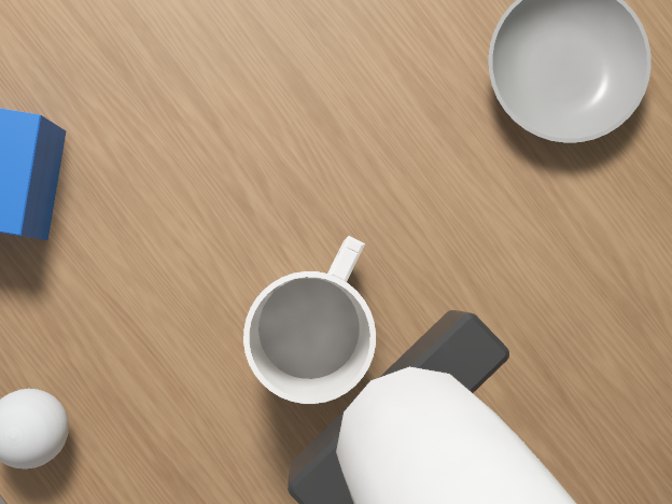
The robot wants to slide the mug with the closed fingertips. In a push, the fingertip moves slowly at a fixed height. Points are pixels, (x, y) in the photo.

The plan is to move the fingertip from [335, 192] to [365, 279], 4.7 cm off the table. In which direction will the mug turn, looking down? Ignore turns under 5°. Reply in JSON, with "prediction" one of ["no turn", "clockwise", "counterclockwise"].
{"prediction": "clockwise"}

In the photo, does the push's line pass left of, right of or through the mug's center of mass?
Right of it

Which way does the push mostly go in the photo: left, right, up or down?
down
